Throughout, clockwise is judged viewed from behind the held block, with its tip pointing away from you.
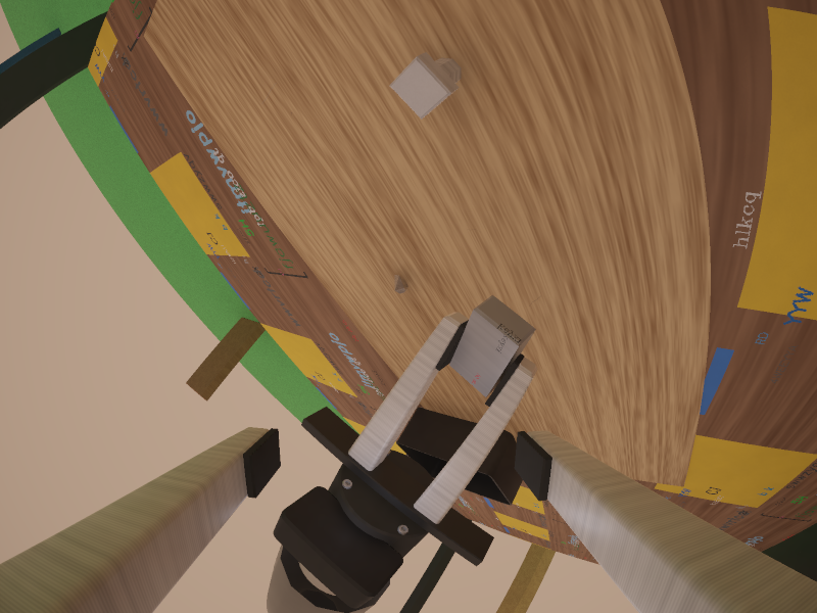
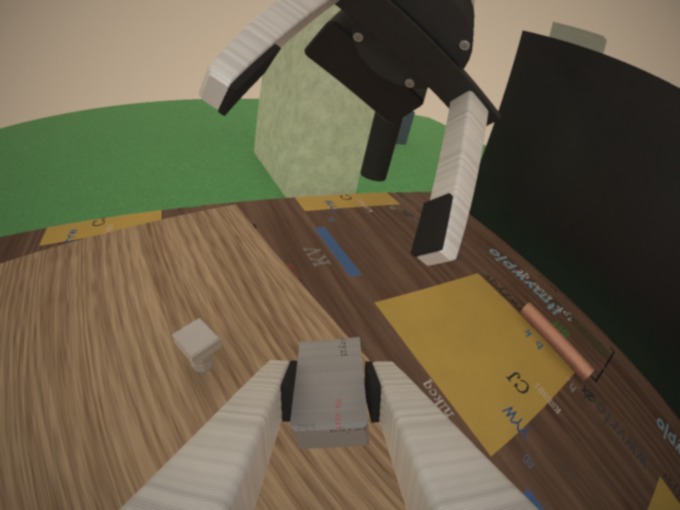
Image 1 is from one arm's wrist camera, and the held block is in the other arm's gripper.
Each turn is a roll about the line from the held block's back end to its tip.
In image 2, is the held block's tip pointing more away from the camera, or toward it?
Away
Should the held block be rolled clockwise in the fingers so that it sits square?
Yes
